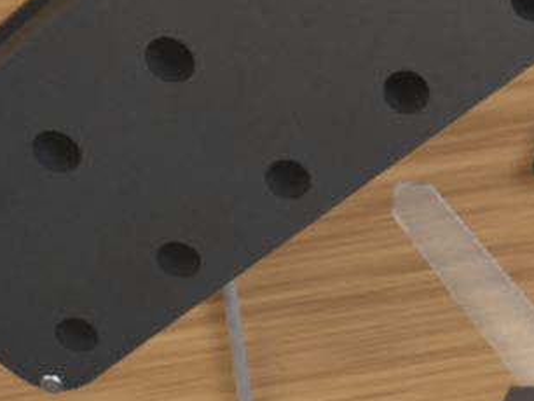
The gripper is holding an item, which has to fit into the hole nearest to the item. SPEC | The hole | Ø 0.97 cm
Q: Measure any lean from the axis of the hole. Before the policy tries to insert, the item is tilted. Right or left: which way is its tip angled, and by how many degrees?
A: Left, 22 degrees

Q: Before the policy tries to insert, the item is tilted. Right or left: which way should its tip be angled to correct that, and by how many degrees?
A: Right, 22 degrees

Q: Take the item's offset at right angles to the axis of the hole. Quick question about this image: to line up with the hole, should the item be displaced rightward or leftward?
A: It should be displaced leftward.

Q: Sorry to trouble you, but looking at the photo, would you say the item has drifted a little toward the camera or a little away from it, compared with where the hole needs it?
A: away

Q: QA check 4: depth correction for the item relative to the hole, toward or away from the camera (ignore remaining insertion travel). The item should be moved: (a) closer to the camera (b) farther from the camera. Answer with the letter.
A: a
